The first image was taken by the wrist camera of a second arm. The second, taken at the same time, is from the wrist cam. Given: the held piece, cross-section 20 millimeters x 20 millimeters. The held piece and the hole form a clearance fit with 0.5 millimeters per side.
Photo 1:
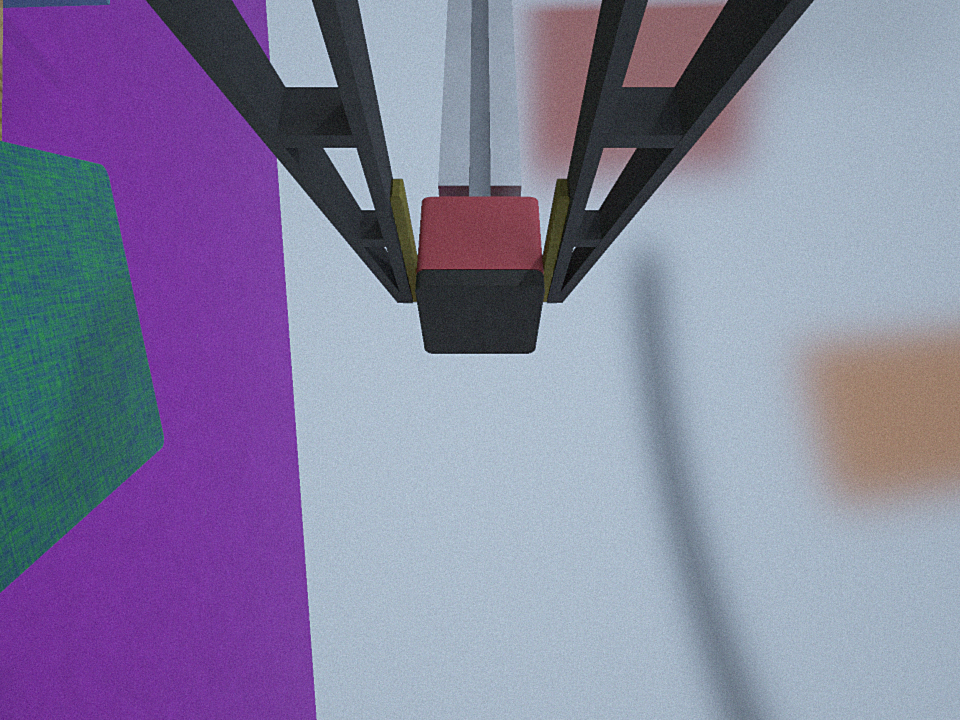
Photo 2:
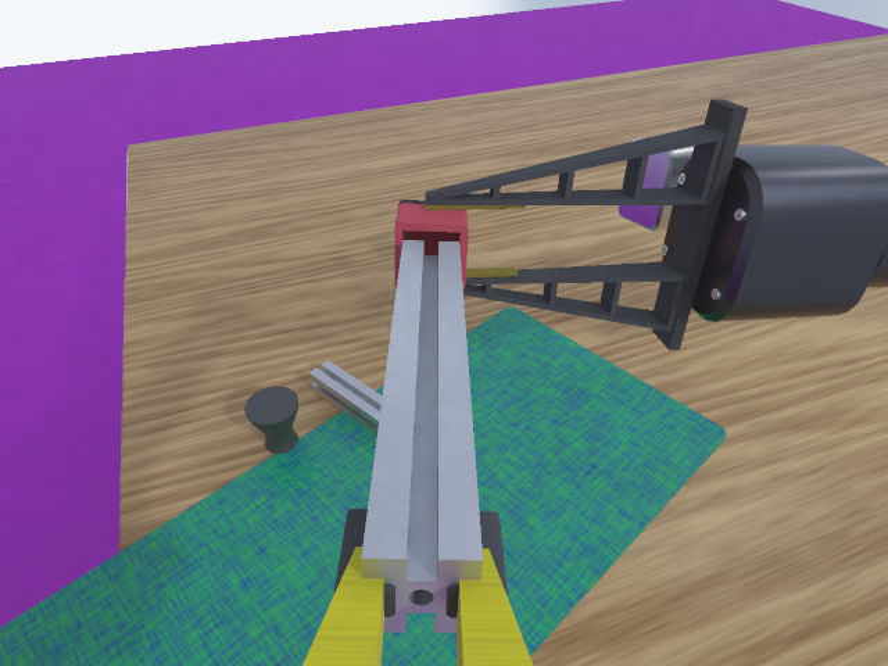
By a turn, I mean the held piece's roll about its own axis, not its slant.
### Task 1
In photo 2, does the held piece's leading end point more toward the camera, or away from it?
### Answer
Away
